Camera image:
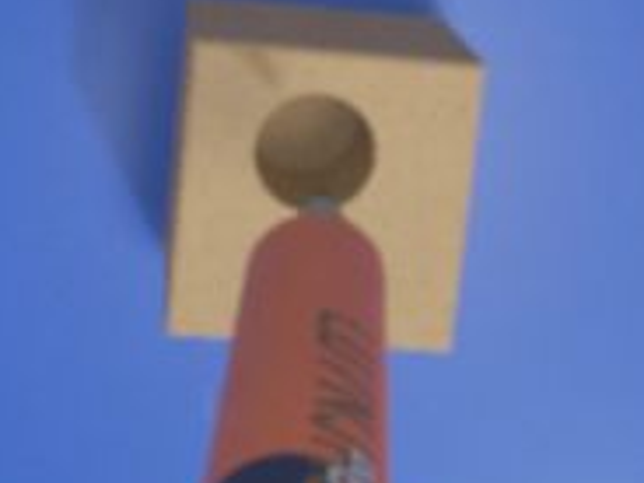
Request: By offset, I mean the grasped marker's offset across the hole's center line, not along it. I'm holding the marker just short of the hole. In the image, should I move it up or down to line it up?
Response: up

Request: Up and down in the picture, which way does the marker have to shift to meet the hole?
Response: Up

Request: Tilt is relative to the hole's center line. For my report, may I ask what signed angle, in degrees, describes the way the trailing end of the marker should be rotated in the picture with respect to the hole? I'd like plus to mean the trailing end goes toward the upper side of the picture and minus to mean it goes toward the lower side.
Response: +2°

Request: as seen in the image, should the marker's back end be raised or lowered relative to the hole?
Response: it should be raised.

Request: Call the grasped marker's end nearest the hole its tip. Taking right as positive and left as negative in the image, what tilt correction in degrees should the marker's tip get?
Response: -6°

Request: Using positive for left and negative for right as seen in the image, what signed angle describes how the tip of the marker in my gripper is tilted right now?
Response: -6°
